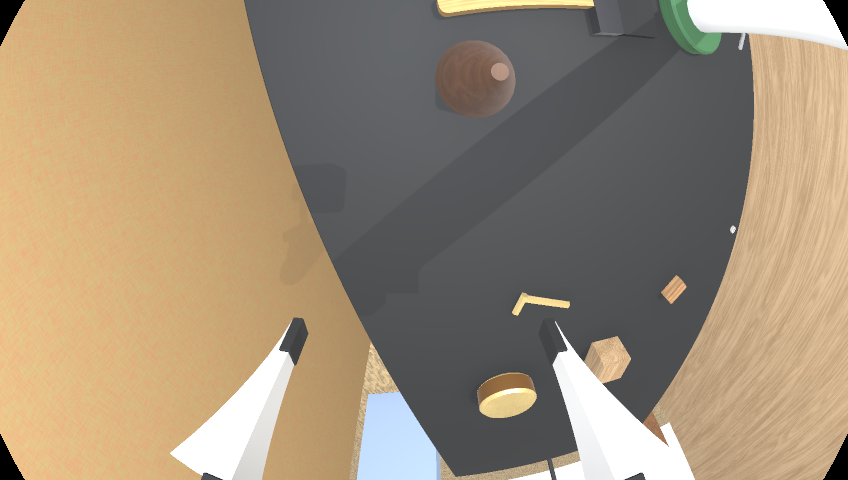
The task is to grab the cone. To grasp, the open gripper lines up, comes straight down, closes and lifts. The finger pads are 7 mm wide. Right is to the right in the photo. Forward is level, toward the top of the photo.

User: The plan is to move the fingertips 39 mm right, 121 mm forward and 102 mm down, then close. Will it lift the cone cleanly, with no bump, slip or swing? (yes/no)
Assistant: no

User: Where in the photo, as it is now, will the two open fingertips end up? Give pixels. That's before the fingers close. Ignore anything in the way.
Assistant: (403, 46) and (562, 60)

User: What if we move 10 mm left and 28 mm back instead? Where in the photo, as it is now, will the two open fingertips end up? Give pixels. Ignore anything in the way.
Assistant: (302, 362) and (507, 366)

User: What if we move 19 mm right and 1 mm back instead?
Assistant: (347, 329) and (576, 323)

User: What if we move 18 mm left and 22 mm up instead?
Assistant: (252, 358) and (513, 370)

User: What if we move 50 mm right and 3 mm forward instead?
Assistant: (418, 325) and (628, 310)
